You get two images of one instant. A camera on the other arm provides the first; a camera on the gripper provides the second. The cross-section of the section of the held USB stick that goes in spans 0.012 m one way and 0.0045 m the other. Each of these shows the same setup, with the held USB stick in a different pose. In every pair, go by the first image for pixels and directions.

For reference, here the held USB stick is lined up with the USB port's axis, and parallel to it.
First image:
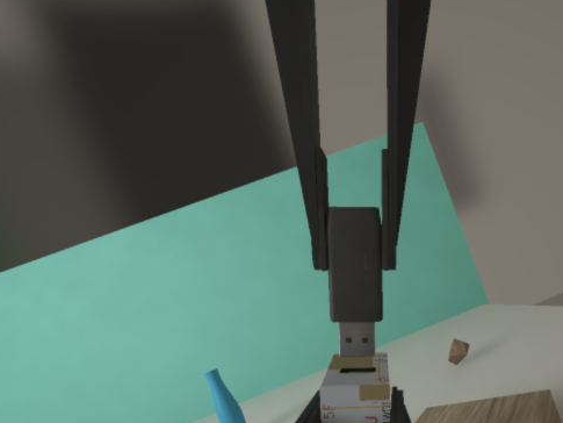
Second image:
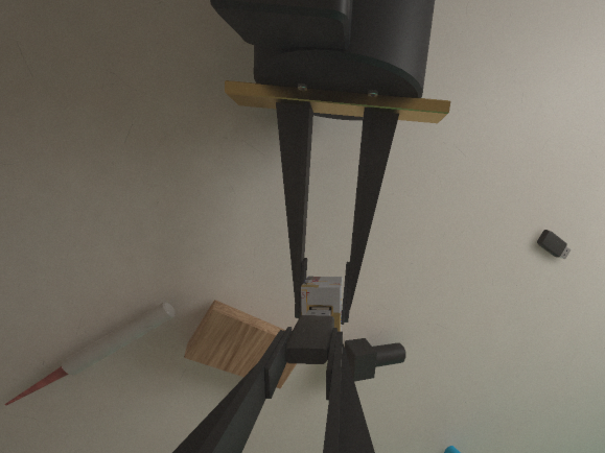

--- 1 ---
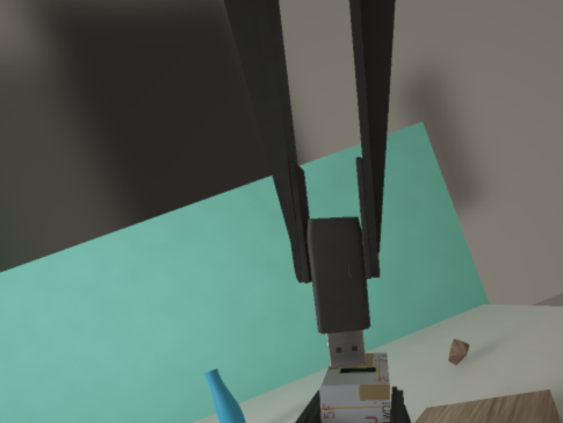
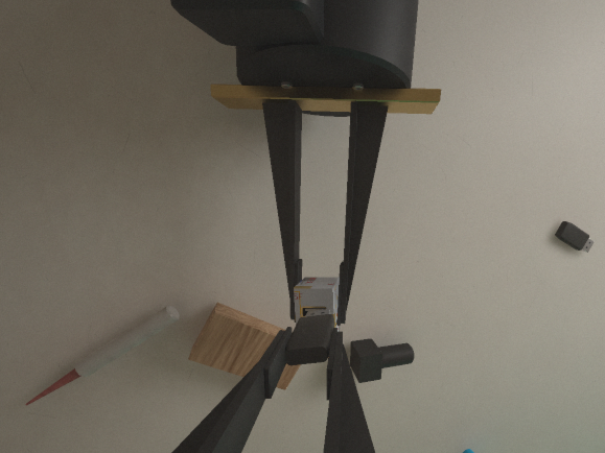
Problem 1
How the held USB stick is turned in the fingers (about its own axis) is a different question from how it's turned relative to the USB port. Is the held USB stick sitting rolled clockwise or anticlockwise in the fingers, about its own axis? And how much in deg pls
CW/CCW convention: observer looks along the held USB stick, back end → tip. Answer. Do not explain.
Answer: Anticlockwise, 8°

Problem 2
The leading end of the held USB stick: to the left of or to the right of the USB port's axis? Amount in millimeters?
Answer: Left, 3.3 mm
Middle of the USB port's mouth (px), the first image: (358, 370)

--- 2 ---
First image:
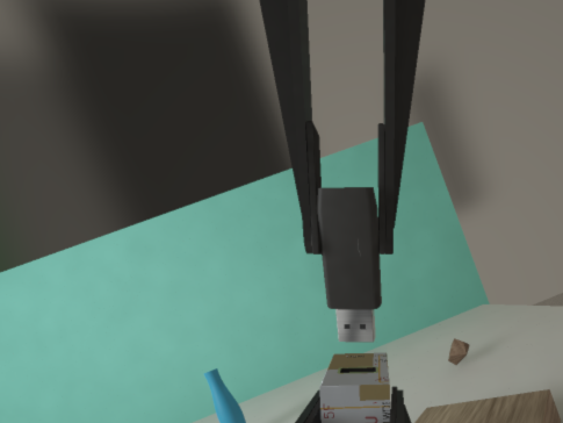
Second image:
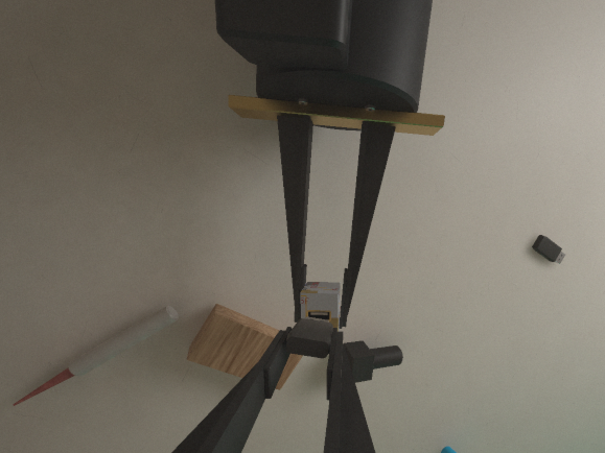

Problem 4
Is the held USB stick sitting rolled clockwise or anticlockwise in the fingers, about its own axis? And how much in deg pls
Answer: Clockwise, 9°

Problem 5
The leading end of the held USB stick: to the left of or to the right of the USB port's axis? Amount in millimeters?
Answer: 0.0 mm
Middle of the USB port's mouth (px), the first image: (358, 370)

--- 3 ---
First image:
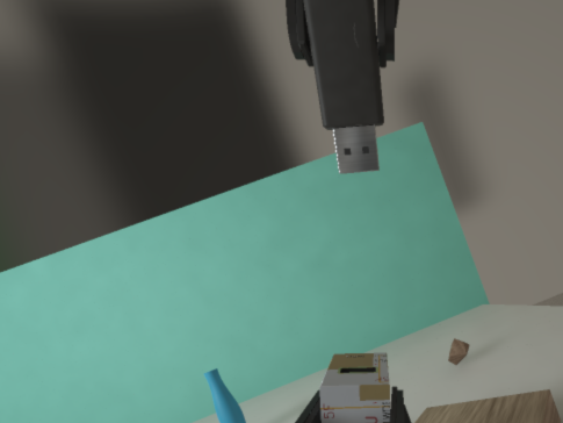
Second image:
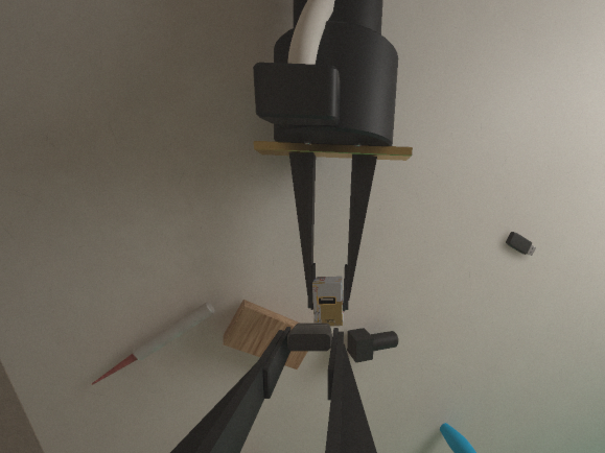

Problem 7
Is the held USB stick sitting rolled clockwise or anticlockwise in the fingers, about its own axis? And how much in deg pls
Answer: Anticlockwise, 1°

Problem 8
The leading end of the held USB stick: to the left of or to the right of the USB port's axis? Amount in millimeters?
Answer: Right, 2.0 mm
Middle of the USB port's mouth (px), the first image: (358, 370)

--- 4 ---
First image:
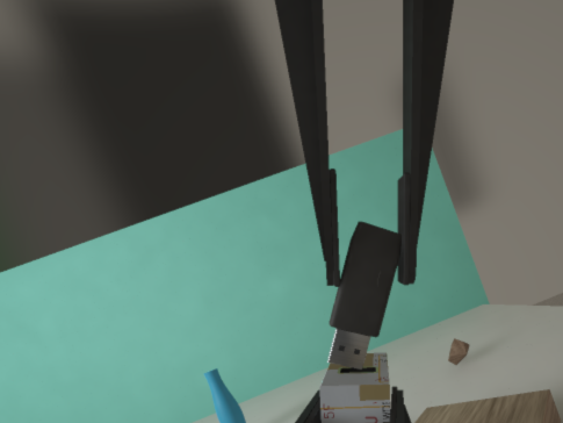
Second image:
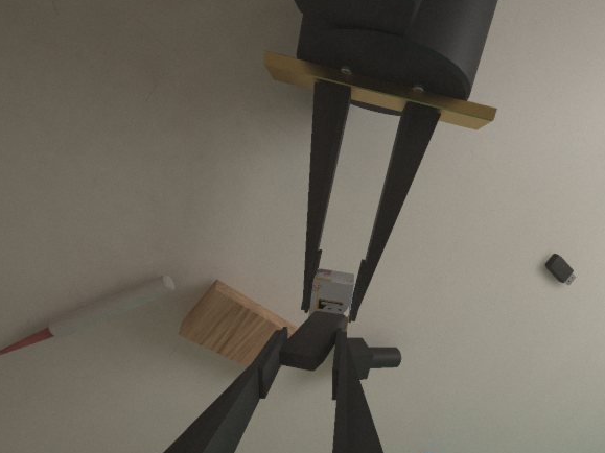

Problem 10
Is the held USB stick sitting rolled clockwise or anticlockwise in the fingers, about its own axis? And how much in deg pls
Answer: Anticlockwise, 1°

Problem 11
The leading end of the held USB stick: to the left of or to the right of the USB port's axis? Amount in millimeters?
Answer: Left, 4.5 mm
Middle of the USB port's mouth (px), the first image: (358, 370)

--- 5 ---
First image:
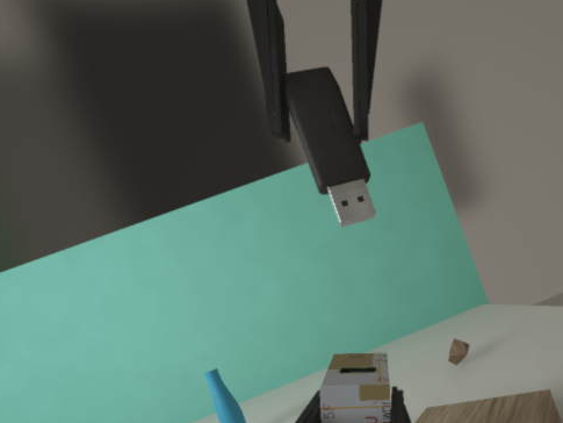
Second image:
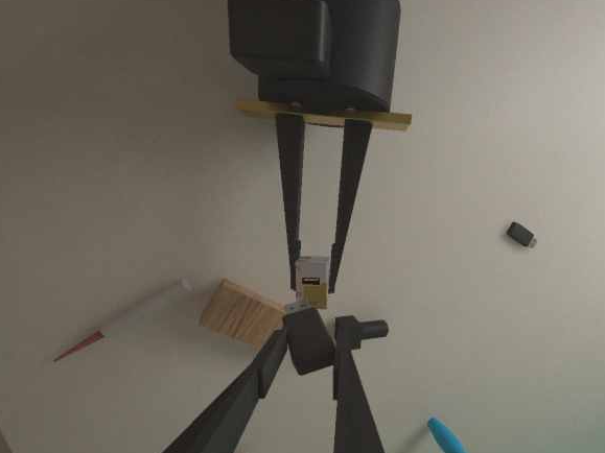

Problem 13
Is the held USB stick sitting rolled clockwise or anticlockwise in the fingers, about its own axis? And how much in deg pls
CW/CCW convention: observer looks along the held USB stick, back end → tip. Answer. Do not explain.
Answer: Anticlockwise, 9°

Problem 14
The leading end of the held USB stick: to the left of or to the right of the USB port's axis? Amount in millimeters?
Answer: Right, 1.2 mm
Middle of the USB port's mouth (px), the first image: (358, 370)
